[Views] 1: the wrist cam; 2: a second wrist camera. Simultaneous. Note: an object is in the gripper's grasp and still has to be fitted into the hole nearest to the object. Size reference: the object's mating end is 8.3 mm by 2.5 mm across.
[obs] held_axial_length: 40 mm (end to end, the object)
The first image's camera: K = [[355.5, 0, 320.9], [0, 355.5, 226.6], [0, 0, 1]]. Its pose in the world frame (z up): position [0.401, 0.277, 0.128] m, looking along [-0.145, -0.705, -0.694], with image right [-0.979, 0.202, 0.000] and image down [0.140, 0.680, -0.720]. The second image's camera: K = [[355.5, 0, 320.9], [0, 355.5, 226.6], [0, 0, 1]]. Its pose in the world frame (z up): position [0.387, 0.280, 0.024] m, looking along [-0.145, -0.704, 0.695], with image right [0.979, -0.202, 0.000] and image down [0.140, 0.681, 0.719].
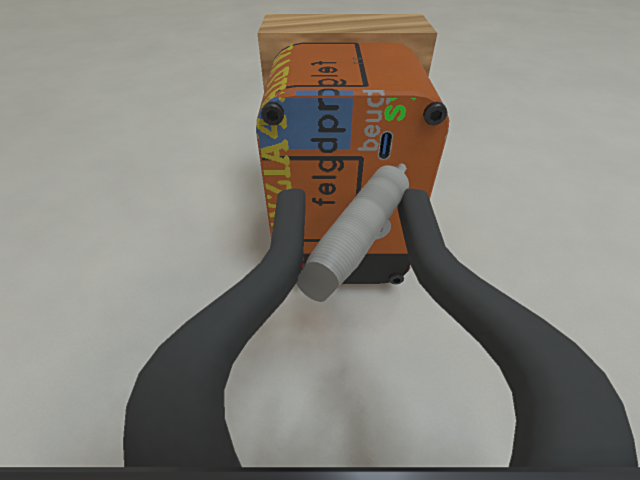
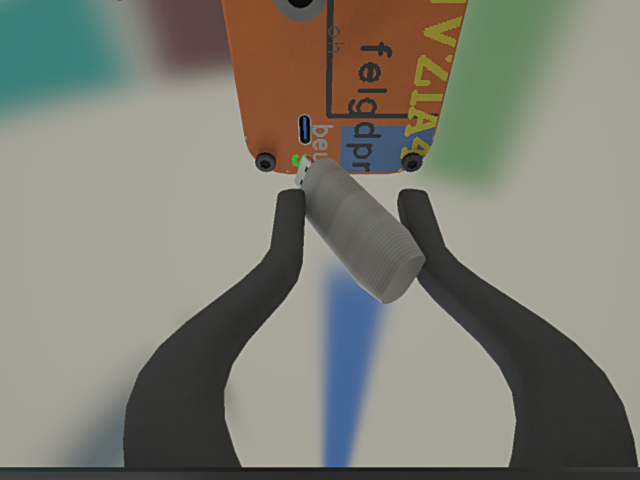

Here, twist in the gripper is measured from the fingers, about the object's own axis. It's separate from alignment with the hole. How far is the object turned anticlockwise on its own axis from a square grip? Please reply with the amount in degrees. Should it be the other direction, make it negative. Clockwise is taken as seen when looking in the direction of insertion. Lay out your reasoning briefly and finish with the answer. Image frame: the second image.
Across its tip, its midline runs from [296, 183] to [307, 154]
Square in the fingers, that would run from [302, 182] to [301, 155]
So it's rolled about 24° clockwise
=> -24

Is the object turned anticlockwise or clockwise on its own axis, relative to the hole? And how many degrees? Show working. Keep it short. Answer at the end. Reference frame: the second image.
Across its tip, its midline runs from [296, 183] to [307, 154]
Matched to the hole, that would run from [302, 182] to [301, 155]
So it's rolled about 23° clockwise
=> clockwise, 23°

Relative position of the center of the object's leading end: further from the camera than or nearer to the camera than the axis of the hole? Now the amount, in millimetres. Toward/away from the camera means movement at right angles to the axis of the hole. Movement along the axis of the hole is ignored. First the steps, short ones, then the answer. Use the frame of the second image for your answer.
The second image: tip at [301, 169], hole at [304, 129]
The first image: tip at [395, 174], hole at [385, 145]
Let g be the gap along the axis, d the offset away from the second image's camera, and s the offset to the right in the second image
s ≈ -0.1 mm
In the second image it looks 9.6 mm out along the axis: 0.48 g + 0.88 d = 9.6
In the first image it looks 7.7 mm out along the axis: 0.54 g - 0.77 d - 0.35 s = 7.7
Solving: g = 16.7 mm, d = 1.8 mm
=> further, 1.8 mm

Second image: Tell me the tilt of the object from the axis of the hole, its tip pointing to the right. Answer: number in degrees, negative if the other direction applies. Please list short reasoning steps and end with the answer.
Tip at [301, 169]
30 mm back along its center line: [372, 246]
If it were straight, that would be at [295, 261]
The difference has a component of 76.6 px to the right
At about 5.12 px/mm, that's 76.6 / 5.12 = 15.0 mm
Its tail end leans asin(15.0 / 30) = 30° that way, so its tip points to the left
=> -30
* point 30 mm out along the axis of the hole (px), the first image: [402, 214]
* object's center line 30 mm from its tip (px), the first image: [340, 249]
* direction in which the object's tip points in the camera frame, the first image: [0.50, -0.59, 0.63]
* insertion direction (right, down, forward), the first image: [0.00, -0.69, 0.72]
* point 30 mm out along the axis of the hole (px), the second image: [300, 197]
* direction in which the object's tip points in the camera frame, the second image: [-0.50, -0.61, 0.61]
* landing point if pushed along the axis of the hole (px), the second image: [304, 135]
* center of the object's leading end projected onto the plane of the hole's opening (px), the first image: [386, 140]

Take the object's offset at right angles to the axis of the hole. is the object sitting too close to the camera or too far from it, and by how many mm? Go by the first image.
too close to the camera, 1.5 mm

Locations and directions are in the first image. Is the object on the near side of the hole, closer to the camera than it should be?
Yes

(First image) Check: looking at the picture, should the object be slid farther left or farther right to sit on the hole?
Farther left

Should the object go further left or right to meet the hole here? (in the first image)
left

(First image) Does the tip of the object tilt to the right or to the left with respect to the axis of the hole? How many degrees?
right, 28°
